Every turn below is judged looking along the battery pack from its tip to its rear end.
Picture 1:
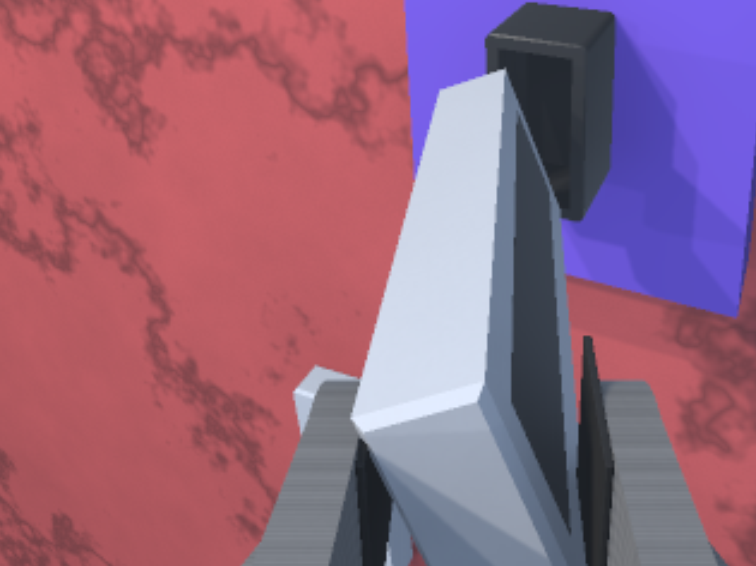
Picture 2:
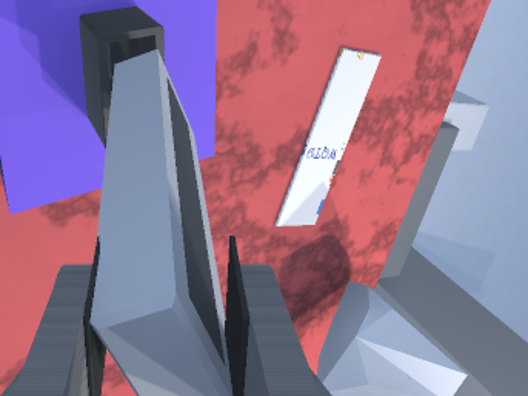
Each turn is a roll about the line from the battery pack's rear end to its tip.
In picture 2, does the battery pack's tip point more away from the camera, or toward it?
away

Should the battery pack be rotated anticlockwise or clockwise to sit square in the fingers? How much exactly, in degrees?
anticlockwise, 21 degrees

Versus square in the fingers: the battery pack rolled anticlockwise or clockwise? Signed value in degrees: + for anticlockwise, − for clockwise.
-21
